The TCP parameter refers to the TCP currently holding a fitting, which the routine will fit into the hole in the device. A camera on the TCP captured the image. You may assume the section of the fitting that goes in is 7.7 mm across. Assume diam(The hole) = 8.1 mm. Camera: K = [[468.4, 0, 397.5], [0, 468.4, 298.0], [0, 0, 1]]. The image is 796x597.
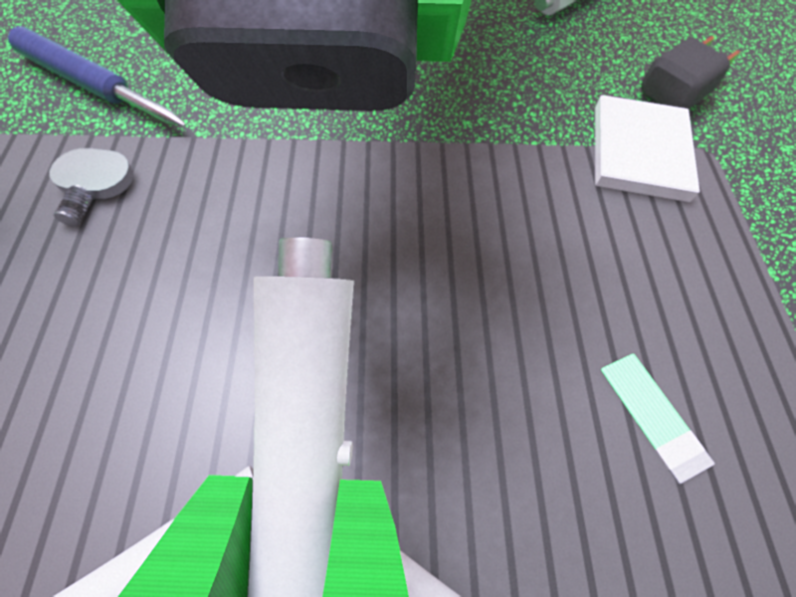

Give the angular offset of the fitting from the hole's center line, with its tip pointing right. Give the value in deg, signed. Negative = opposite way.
0
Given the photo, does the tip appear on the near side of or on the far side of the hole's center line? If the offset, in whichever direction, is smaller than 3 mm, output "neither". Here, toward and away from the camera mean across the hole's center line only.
neither
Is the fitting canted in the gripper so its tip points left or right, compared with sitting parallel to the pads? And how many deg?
0 deg
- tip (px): (305, 240)
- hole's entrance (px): (311, 78)
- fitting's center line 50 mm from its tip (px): (295, 582)
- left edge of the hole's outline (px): (283, 75)
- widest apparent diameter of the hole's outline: 56 px
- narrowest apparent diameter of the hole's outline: 25 px
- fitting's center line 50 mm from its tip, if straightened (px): (294, 584)
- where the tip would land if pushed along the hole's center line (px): (311, 78)
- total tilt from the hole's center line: 0 deg
